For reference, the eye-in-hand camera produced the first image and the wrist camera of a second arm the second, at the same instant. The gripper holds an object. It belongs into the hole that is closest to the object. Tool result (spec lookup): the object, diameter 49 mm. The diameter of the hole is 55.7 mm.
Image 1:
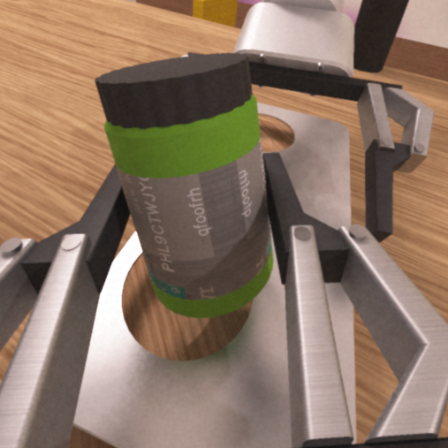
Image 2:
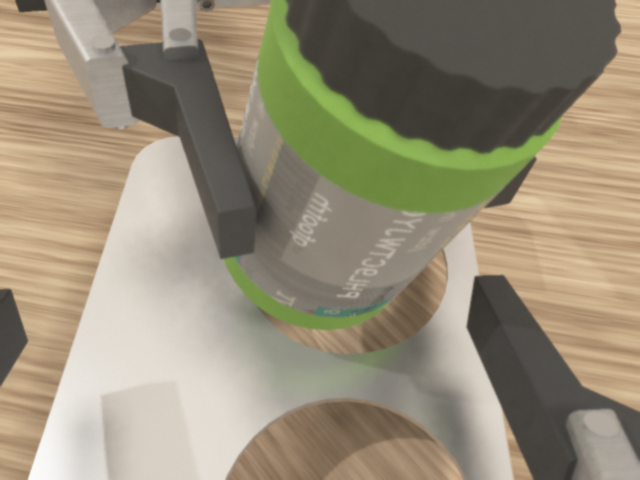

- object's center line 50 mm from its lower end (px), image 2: (385, 112)
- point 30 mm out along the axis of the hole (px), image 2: (350, 189)
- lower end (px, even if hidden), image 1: (214, 265)

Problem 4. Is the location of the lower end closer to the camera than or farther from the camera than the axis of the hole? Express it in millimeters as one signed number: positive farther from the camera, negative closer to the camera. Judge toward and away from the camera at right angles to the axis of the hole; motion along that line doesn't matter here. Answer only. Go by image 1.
0.6
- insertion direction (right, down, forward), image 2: [0.01, 0.61, 0.79]
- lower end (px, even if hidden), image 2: (314, 241)
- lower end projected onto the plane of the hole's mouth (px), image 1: (211, 284)
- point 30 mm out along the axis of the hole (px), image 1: (191, 240)
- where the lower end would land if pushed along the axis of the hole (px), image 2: (315, 272)

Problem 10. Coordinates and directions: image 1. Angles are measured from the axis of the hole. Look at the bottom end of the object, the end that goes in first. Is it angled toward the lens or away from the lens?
toward
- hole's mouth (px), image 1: (189, 284)
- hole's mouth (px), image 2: (347, 262)

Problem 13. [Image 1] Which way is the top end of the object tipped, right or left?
It's tipped left.

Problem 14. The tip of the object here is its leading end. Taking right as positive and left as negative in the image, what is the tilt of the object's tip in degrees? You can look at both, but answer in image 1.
13.3°
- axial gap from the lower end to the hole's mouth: 14.1 mm

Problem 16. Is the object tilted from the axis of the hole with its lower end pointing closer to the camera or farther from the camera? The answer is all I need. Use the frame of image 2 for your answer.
farther

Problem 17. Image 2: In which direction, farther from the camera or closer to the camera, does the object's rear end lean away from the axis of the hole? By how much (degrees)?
closer, 8.4 degrees
